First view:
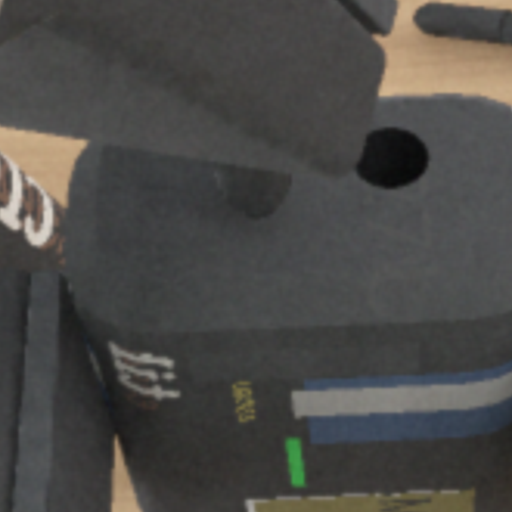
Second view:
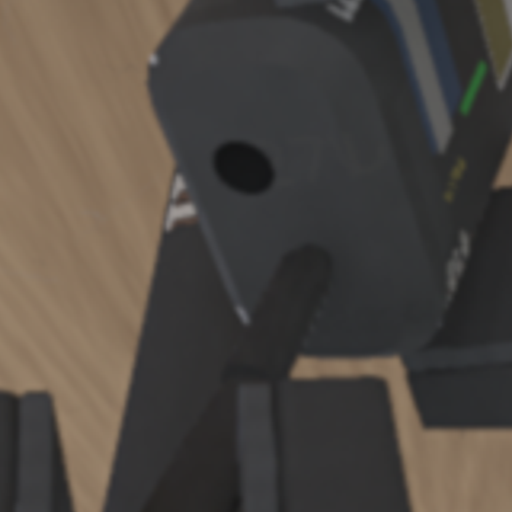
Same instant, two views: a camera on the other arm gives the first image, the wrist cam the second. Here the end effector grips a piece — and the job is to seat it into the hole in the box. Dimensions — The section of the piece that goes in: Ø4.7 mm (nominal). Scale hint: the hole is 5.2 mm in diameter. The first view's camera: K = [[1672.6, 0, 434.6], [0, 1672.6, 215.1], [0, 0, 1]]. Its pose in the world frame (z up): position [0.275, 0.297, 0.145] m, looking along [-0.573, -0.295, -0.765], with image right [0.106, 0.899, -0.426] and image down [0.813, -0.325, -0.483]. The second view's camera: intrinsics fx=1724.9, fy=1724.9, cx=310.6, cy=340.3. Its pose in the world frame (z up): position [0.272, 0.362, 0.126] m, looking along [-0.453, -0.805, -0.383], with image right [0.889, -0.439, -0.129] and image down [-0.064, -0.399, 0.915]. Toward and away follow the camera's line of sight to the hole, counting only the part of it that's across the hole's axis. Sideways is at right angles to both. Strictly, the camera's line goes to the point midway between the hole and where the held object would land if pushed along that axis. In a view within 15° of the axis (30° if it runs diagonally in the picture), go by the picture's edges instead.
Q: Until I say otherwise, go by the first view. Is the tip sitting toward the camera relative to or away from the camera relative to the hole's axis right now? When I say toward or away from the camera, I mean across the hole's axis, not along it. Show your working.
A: The first view: tip at (259, 201), hole at (390, 157)
The second view: tip at (314, 256), hole at (243, 167)
Let g be the gap along the axis, d the offset away from the first view's camera, and s the offset to the right in the first view
s ≈ -8.8 mm
In the first view it looks -2.6 mm out along the axis: 0.6 g + 0.79 d + 0.05 s = -2.6
In the second view it looks 8.3 mm across the axis (right is positive): -0.7 d - 0.71 s = 8.3
Solving: g = 0.3 mm, d = -2.9 mm
Answer: toward
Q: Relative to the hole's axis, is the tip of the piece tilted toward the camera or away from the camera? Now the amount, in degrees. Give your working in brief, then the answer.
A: Tip at (259, 201)
10 mm back along its center line: (238, 100)
If it were straight, that would be at (246, 104)
The difference has a component of 4.6 px away from the camera
At about 12.89 px/mm, that's 4.6 / 12.89 = 0.4 mm
Its back end leans asin(0.4 / 10) = 2° that way, so its tip points toward the camera
Answer: toward, 2°
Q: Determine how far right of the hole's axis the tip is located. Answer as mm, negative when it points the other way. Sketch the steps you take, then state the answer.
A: Tip at (259, 201), hole at (390, 157)
Gap along the axis ≈ 0.2 mm
Pushed straight in, it lands at (259, 203)
Its miss has a component of 134.3 px left
Scale that way ≈ 15.23 px/mm
Offset = 134.3 / 15.23 = 8.8 mm
Answer: -8.8
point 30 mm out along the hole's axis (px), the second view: (88, 437)
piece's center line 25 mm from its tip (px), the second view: (198, 491)
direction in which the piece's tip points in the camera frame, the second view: [0.32, -0.68, 0.65]
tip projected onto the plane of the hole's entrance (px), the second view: (315, 254)
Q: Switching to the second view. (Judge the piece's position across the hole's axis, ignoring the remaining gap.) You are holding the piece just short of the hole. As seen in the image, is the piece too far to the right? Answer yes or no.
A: Yes
